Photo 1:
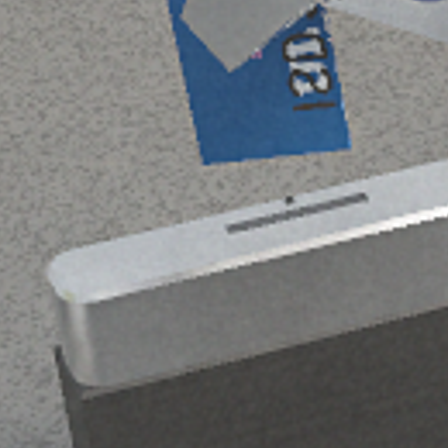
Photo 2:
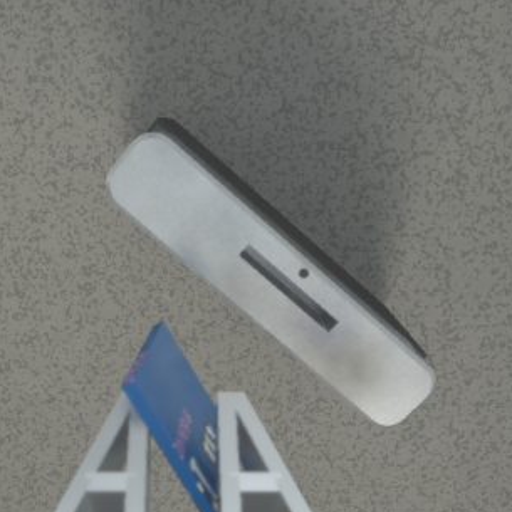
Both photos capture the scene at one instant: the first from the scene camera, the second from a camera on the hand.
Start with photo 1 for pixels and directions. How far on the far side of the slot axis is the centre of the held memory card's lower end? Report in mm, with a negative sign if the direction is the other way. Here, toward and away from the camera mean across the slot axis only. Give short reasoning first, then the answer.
Photo 1: leading end at (277, 155), slot at (297, 213)
Photo 2: leading end at (192, 379), slot at (289, 288)
Let g be the gap along the axis, d the offset away from photo 1's camera, and s the offset to the right in photo 1
s ≈ -1.9 mm
In photo 1 it looks 9.6 mm out along the axis: 0.87 g + 0.49 d = 9.6
In photo 2 it looks -21.7 mm across the axis (right is positive): 0.97 d + 0.25 s = -21.7
Solving: g = 23.4 mm, d = -21.9 mm
Final answer: -21.9
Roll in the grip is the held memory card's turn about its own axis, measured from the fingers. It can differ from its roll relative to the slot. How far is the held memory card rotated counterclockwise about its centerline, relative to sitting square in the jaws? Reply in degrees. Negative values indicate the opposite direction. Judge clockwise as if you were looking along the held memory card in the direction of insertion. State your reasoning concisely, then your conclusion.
Across its leading end, its midline runs from (203, 163) to (351, 147)
Square in the fingers, that would run from (214, 143) to (340, 167)
So it's rolled about 31° counterclockwise
Final answer: 31
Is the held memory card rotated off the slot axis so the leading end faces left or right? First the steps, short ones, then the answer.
Leading end at (277, 155)
10 mm back along its center line: (266, 100)
If it were straight, that would be at (269, 99)
The difference has a component of 2.8 px left
At about 6.33 px/mm, that's 2.8 / 6.33 = 0.4 mm
Its back end leans asin(0.4 / 10) = 2° that way, so its leading end points right
Final answer: Right
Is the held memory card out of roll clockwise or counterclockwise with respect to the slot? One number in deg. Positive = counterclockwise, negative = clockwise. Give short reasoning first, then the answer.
Across its leading end, its midline runs from (203, 163) to (351, 147)
Matched to the slot, that would run from (206, 175) to (347, 135)
So it's rolled about 19° clockwise
Final answer: -19
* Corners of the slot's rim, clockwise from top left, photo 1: (223, 226), (364, 192), (369, 200), (229, 234)
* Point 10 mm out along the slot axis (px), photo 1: (289, 161)
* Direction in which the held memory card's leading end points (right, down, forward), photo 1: [0.06, 0.77, 0.64]
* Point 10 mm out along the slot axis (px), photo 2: (293, 300)
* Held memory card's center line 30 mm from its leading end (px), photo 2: (174, 450)
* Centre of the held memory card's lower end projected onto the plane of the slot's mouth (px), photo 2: (197, 340)
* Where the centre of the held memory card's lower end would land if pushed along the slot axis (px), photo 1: (295, 279)
